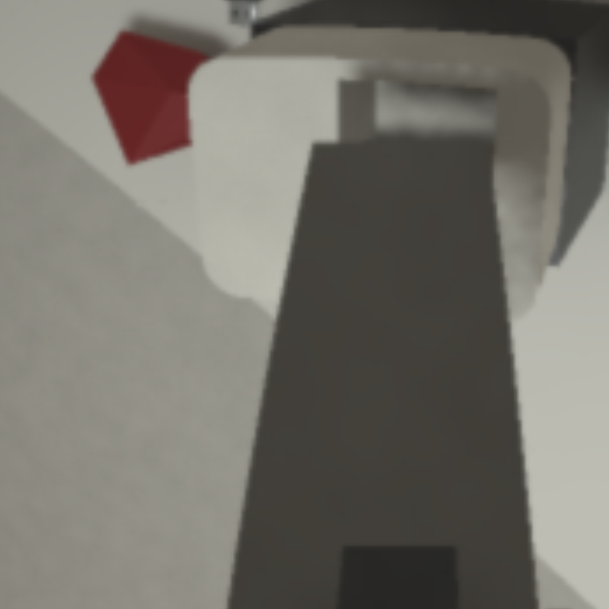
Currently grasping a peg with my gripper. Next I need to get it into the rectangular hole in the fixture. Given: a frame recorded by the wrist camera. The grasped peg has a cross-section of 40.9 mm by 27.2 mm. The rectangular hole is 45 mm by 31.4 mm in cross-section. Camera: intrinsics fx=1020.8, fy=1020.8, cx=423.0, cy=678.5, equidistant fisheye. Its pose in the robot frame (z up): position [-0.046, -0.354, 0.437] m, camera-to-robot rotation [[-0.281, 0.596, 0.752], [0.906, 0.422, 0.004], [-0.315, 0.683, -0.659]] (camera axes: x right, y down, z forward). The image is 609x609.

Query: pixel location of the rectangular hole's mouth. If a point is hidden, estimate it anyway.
[415, 135]
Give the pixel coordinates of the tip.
[401, 188]
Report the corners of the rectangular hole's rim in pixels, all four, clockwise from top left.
[337, 79], [497, 89], [492, 193], [339, 180]
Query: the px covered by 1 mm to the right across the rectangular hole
3.5
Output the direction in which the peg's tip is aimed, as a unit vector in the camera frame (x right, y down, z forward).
[0.00, -0.82, 0.58]
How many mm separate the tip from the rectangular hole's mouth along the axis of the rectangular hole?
Hard to tell from this far: roughly 19 to 50 mm. A closer look would help.
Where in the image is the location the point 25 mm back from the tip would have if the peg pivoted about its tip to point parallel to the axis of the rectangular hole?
[373, 222]
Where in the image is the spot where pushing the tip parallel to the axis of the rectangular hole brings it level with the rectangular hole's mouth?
[440, 140]
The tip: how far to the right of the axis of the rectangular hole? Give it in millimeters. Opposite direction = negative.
7.3
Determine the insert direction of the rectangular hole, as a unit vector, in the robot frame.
[0.03, -0.09, -1.00]
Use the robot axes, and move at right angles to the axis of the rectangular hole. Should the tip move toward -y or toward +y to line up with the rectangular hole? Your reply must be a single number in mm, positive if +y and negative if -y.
-7.2
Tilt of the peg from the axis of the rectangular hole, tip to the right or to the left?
left
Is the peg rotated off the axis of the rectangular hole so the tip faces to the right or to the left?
left
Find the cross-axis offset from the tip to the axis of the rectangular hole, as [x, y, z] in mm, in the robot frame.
[1.2, -7.2, 0.7]
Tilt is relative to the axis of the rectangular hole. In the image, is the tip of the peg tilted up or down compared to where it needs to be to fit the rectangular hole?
up
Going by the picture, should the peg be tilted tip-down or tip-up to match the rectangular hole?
tip-down
